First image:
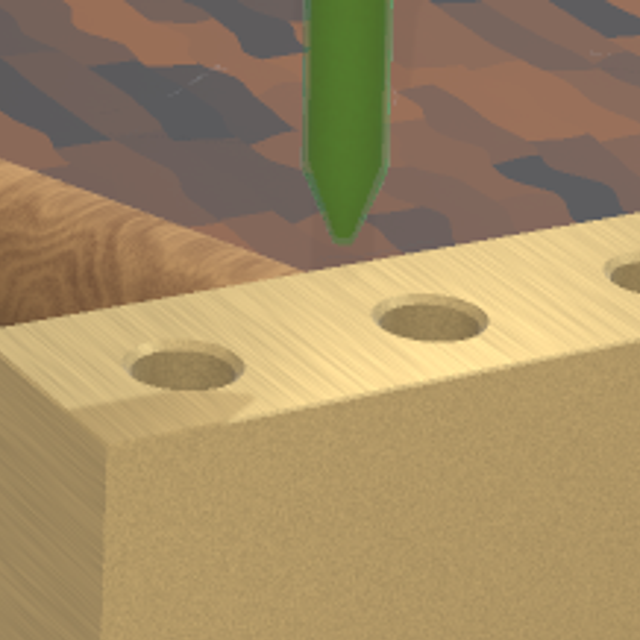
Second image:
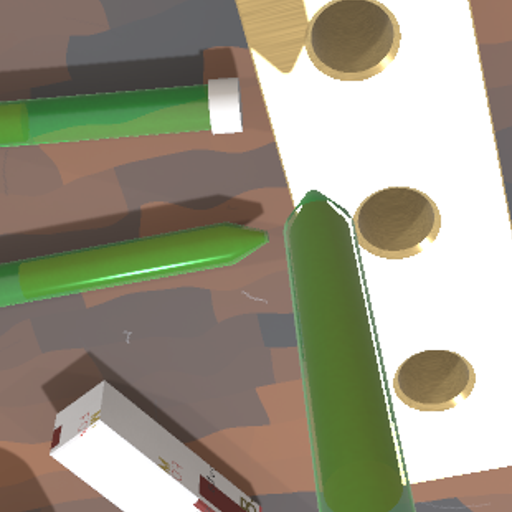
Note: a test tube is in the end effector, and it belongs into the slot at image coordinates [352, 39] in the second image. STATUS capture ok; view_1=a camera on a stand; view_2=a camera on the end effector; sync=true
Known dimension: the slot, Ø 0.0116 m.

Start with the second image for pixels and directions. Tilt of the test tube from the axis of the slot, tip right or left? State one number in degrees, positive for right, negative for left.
-3

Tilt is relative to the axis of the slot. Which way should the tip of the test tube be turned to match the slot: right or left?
Right

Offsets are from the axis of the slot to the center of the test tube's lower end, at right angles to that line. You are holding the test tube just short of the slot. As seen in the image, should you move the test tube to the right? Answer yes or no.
Yes

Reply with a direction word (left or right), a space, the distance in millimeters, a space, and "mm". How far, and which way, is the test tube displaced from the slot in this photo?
left 8 mm

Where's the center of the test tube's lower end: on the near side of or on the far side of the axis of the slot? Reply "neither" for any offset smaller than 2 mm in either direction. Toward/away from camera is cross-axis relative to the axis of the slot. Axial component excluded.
far side

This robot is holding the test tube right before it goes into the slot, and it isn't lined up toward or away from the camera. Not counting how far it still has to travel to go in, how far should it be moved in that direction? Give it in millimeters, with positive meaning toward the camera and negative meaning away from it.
+15 mm

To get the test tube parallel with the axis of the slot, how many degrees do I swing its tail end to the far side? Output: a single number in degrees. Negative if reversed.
1

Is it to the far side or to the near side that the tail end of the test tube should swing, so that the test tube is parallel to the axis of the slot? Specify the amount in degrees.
far side, 1°
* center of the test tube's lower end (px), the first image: (343, 241)
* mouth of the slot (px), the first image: (183, 364)
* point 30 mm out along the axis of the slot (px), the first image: (193, 105)
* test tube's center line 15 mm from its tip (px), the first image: (346, 107)
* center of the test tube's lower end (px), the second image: (313, 196)
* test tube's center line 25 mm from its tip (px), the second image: (332, 309)
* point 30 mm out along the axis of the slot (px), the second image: (371, 152)
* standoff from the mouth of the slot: 16 mm
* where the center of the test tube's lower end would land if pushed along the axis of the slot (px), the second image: (308, 135)
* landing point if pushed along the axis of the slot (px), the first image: (334, 377)

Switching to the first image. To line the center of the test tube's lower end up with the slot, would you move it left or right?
left

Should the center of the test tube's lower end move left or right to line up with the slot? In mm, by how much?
left, 17 mm
